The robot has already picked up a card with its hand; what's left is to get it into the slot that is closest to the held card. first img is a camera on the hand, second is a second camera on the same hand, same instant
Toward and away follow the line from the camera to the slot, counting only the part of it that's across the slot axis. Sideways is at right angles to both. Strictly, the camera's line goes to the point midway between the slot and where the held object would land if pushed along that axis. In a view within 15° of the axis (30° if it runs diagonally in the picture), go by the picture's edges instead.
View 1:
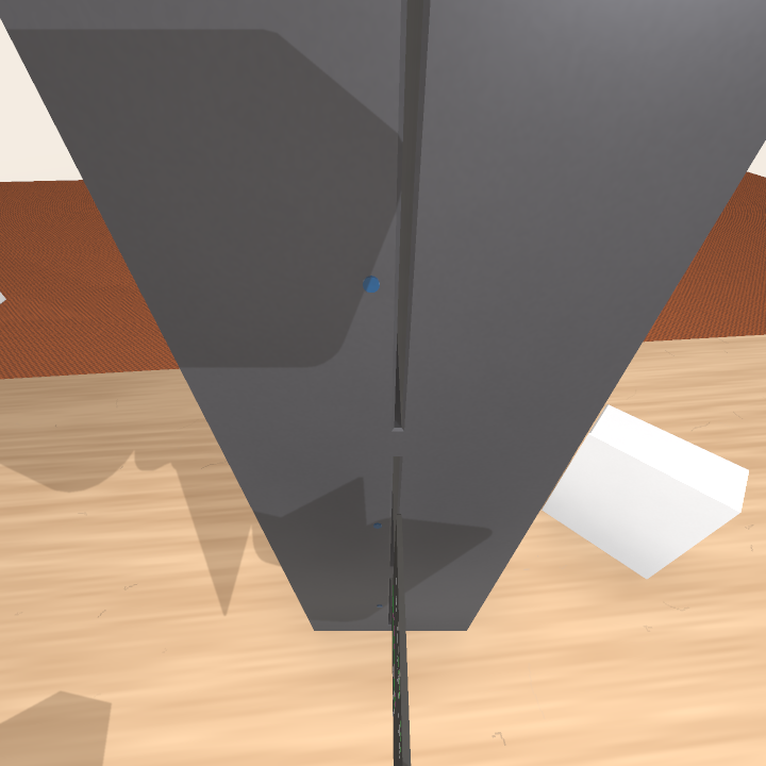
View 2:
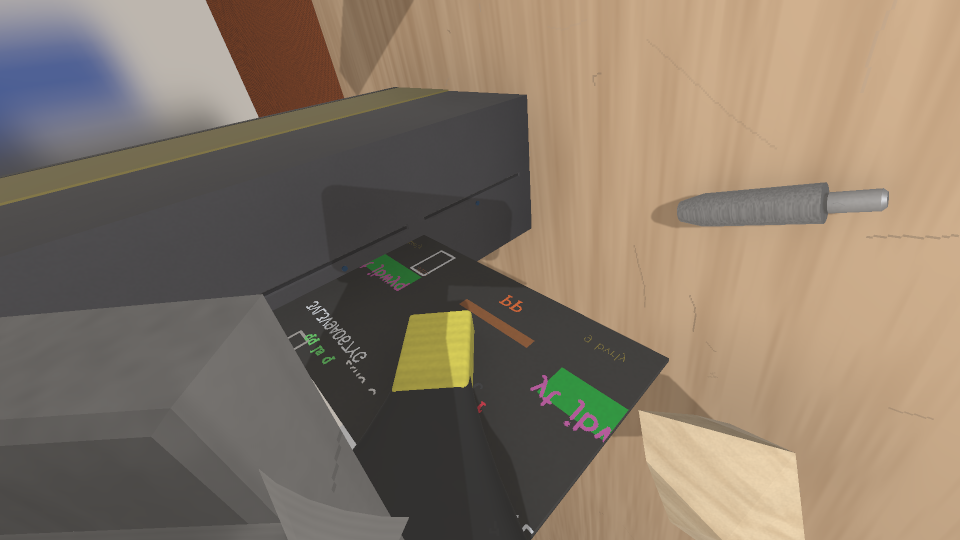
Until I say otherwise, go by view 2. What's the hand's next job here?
It's lined up and straight, so push it straight in.
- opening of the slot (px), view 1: (393, 524)
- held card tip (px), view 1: (395, 573)
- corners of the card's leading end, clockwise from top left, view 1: (396, 517), (401, 517), (394, 609), (391, 609)
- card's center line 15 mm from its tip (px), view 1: (397, 659)
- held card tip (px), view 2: (355, 270)
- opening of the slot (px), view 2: (340, 258)
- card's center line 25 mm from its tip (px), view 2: (396, 302)
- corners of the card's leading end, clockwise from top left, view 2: (272, 310), (420, 236), (420, 238), (273, 312)
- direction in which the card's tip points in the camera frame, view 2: [-0.68, -0.35, 0.65]
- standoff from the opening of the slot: 0.0109 m
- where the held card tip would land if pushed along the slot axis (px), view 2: (340, 258)
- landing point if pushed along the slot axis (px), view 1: (394, 524)
